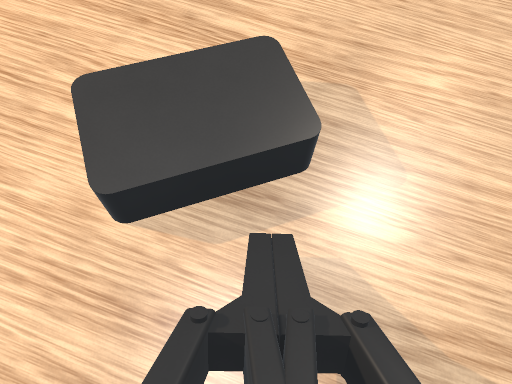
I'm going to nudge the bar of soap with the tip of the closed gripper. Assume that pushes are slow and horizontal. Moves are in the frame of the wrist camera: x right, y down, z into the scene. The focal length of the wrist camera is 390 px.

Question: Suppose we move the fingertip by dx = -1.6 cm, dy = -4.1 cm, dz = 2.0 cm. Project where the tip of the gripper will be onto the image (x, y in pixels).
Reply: [227, 142]

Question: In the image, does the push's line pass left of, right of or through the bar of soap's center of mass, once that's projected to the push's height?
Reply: Right of it

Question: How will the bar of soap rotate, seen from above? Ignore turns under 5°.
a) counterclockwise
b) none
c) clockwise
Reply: a

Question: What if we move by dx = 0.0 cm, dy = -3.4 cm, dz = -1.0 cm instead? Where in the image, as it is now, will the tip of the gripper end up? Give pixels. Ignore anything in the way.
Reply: [271, 149]
